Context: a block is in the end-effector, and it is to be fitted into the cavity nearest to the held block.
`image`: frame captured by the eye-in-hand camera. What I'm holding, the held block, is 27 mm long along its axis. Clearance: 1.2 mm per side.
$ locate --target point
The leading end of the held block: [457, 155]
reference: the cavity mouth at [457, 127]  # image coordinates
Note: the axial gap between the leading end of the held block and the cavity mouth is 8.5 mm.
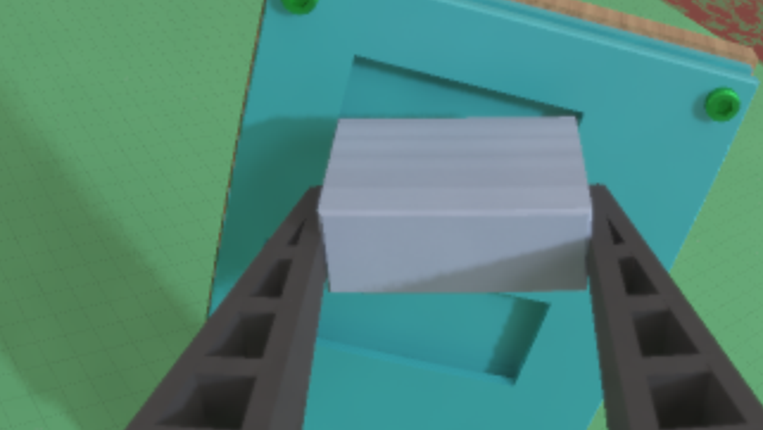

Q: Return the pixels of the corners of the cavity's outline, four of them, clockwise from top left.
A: [354, 54], [584, 112], [552, 193], [332, 140]

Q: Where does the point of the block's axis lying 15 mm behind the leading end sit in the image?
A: [456, 207]

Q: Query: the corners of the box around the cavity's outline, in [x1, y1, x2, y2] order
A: [332, 54, 584, 193]

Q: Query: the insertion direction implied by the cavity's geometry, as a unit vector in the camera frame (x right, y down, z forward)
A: [-0.01, -0.41, 0.91]

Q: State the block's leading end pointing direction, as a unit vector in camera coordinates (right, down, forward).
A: [-0.01, -0.41, 0.91]

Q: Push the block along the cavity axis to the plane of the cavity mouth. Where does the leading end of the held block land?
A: [458, 130]

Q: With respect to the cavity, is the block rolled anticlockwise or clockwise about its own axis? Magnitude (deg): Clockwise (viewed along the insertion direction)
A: 17° anticlockwise

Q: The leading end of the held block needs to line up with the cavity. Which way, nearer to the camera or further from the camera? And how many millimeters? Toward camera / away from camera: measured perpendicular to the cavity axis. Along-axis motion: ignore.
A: 0.6 mm nearer

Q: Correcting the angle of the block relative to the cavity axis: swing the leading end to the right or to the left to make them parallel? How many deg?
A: 0°
